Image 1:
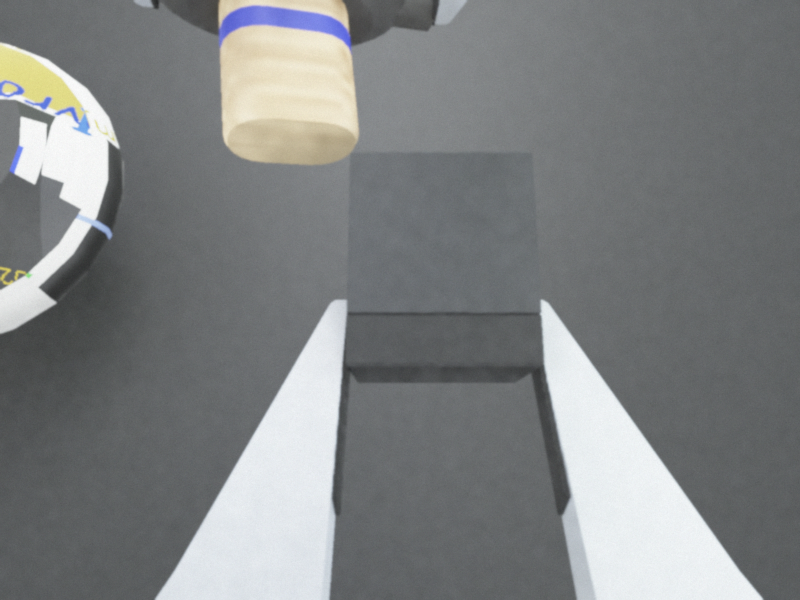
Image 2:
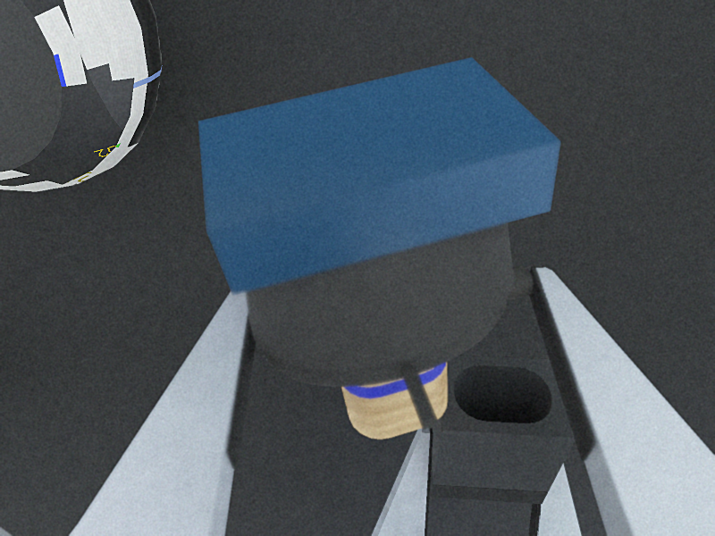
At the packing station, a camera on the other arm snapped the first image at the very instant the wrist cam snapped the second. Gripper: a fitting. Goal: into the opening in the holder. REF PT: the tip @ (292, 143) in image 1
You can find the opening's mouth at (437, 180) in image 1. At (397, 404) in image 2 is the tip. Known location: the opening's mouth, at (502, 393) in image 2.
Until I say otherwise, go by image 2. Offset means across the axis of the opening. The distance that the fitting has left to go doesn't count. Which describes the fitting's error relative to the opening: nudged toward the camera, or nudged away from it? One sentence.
It's nudged toward the camera.
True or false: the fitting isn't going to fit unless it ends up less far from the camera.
False
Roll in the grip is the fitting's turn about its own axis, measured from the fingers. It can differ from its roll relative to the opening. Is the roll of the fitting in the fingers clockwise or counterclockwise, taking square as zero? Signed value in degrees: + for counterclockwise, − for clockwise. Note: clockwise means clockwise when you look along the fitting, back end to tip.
13
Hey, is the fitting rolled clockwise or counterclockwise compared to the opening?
Counterclockwise
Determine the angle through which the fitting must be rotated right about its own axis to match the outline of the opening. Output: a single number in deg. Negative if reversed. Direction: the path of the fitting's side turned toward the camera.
-18
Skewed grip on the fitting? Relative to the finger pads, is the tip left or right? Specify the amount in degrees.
6° right
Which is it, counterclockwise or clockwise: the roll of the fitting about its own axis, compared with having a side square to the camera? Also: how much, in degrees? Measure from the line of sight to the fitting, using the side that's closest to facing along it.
11° counterclockwise
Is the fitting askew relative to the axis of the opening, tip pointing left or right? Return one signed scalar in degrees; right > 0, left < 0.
6
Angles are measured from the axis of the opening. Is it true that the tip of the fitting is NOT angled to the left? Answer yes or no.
yes
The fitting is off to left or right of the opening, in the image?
Left
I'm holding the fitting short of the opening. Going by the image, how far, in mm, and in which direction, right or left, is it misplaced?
20.2 mm, left
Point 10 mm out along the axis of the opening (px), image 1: (436, 123)
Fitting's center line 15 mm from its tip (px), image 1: (287, 56)
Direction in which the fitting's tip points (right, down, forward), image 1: [0.10, 0.96, -0.25]
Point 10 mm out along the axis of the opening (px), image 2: (510, 364)
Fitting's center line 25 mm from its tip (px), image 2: (386, 323)
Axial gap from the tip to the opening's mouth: 3.1 mm
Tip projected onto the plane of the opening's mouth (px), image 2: (397, 413)
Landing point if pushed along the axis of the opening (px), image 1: (291, 162)
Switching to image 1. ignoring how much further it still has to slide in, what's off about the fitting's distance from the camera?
it's too close
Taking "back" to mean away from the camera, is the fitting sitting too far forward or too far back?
too far forward
